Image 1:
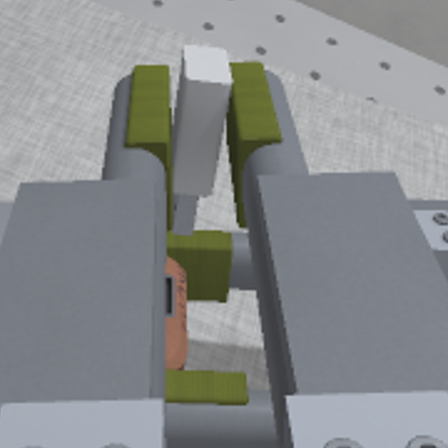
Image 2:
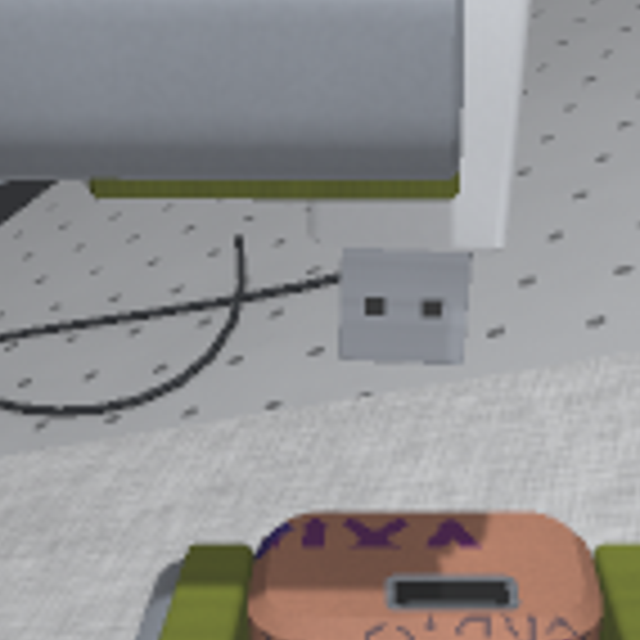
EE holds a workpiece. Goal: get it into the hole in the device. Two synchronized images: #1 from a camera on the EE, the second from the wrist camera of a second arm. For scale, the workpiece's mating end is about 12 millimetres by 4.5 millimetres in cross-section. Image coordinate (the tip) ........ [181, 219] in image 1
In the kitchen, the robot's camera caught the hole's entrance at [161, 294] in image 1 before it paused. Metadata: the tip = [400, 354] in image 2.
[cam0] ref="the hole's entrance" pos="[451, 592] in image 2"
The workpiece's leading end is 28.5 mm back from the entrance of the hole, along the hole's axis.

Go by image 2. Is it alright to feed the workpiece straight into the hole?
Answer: No. Tilt the workpiece's back end 3.0° to the left, pivoting on its tip. Move the workpiece 0.56 cm to the right and 0.13 cm further from the camera. Then guide it straight in.
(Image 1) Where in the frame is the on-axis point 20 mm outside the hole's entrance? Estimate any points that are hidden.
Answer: [171, 231]
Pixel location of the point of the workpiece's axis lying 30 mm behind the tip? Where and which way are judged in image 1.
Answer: [201, 100]
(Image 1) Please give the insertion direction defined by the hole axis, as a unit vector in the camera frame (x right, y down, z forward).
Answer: [-0.13, 0.89, 0.43]
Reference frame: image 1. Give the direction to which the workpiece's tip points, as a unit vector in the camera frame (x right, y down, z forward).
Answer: [-0.13, 0.91, 0.38]
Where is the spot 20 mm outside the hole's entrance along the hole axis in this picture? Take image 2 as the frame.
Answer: [455, 427]
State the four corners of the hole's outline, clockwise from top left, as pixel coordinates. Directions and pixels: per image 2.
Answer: [394, 580], [506, 580], [510, 605], [394, 605]
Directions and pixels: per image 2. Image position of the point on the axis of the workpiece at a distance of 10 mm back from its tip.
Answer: [406, 255]
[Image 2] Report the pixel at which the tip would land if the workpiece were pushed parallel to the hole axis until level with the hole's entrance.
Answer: [399, 598]
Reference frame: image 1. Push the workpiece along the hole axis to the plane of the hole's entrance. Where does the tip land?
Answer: [166, 312]
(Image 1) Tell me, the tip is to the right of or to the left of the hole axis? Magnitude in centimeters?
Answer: right, 0.18 cm
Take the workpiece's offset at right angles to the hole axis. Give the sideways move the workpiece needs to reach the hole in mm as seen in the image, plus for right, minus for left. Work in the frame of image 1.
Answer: -1.8 mm
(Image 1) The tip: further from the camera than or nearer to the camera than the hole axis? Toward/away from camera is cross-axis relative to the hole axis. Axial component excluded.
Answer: nearer
